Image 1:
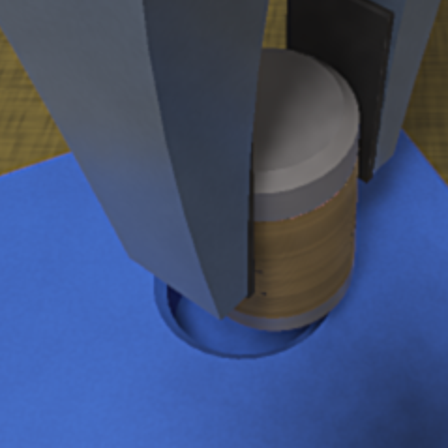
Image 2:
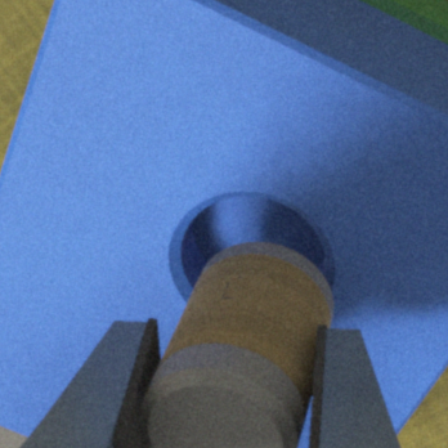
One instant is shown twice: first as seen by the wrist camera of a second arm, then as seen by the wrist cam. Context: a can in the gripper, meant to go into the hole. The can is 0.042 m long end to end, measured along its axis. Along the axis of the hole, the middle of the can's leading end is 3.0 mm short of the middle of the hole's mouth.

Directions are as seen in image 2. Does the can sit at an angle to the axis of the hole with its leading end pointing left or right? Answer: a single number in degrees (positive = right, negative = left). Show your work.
Leading end at (267, 295)
30 mm back along its center line: (231, 394)
If it were straight, that would be at (243, 394)
The difference has a component of 11.1 px left
At about 5.96 px/mm, that's 11.1 / 5.96 = 1.9 mm
Its back end leans asin(1.9 / 30) = 4° that way, so its leading end points right
=> +4

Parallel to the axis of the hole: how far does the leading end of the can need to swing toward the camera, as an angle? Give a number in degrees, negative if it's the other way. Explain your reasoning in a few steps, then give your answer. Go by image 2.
If it were straight, the can would be seen about 35° from end-on
It's seen about 36° from end-on
Its back end leans 36 - 35 = 1° away from the camera, so its leading end points toward the camera
=> -1

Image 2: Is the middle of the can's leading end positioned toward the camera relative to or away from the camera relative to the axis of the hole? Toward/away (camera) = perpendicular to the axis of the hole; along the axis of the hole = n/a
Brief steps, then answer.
Image 2: leading end at (267, 295), hole at (251, 266)
Image 1: leading end at (278, 268), hole at (246, 278)
Let g be the gap along the axis, d the offset away from image 2's camera, and s the offset to the right in image 2
s ≈ 4.3 mm
In image 2 it looks 4.5 mm out along the axis: 0.55 g + 0.84 d - 0.02 s = 4.5
In image 1 it looks 1.3 mm out along the axis: 0.57 g - 0.69 d + 0.45 s = 1.3
Solving: g = 3.1 mm, d = 3.5 mm
=> away
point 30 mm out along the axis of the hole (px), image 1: (237, 164)
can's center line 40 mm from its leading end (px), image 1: (262, 114)
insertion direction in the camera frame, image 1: [-0.06, 0.61, 0.79]
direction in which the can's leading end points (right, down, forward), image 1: [-0.03, 0.56, 0.83]
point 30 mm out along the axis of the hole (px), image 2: (224, 361)
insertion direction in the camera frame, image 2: [0.13, -0.61, 0.78]
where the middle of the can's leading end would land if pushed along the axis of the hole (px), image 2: (269, 287)
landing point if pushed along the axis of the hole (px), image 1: (278, 278)

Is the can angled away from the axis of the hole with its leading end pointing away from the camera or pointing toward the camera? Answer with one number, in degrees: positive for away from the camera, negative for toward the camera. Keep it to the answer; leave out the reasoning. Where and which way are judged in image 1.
+3

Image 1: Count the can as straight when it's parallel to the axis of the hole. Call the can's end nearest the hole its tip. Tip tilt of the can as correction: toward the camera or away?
As correction, the tip should be tilted 3° toward the camera.

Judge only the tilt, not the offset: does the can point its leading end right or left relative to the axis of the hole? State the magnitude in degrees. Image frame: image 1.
right, 2°

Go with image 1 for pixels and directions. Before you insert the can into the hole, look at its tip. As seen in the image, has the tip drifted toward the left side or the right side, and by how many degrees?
The right side, 2 degrees
